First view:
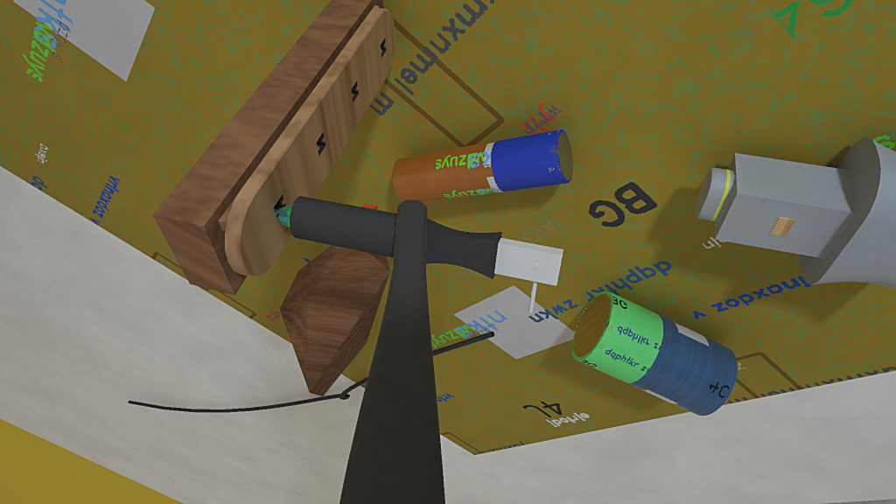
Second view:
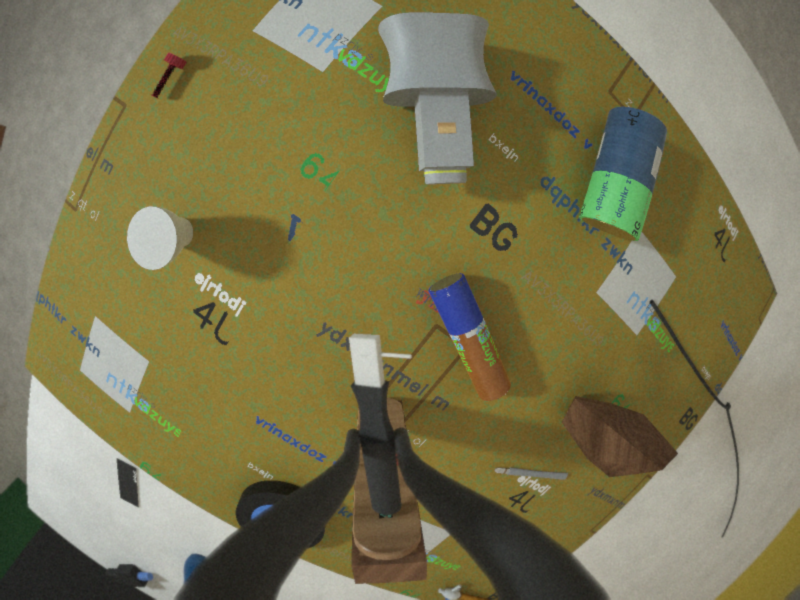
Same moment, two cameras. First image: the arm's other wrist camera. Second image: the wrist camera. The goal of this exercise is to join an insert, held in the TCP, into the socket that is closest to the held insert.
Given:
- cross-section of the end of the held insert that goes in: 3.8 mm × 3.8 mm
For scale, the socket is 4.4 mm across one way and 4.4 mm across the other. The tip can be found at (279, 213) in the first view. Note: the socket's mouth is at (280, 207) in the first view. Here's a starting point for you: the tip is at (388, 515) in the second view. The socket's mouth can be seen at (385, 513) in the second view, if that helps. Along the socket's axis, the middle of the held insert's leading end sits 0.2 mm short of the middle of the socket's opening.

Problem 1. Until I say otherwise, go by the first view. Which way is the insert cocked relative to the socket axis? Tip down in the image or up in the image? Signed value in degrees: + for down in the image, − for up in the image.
1
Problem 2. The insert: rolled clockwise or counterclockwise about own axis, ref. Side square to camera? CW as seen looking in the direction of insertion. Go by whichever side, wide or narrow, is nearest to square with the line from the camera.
Counterclockwise
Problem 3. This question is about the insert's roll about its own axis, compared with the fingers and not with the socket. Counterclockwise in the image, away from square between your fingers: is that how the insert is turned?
No
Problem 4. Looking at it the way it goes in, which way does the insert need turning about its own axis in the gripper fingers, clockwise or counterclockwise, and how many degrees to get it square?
24° counterclockwise
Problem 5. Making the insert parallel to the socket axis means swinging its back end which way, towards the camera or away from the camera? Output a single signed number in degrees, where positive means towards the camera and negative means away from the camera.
-2
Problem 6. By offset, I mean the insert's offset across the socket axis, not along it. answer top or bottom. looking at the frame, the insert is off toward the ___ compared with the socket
bottom
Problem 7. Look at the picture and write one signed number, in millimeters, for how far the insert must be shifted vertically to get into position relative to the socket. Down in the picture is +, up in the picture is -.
-1 mm
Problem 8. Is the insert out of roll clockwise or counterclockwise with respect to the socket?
Clockwise
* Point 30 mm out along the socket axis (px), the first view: (403, 234)
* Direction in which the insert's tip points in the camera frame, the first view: [-0.96, -0.19, 0.21]
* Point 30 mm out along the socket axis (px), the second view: (380, 445)
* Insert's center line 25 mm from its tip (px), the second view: (380, 460)
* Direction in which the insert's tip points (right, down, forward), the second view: [0.08, 0.96, 0.27]
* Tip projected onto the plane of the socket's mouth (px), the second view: (388, 515)
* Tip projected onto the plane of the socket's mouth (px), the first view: (278, 213)
